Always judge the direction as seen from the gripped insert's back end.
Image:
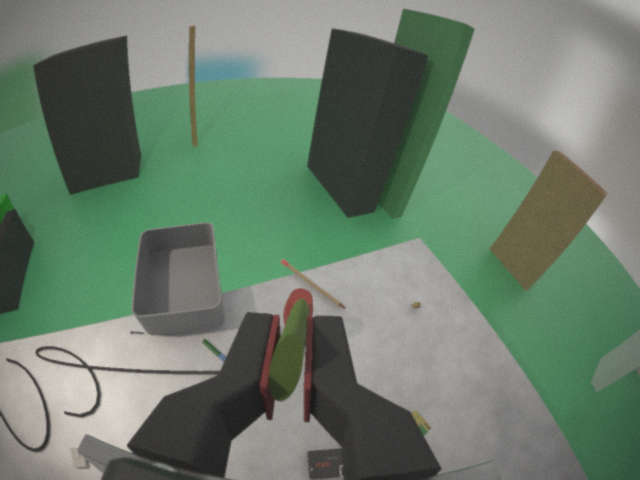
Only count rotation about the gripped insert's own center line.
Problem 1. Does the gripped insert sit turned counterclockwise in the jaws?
No
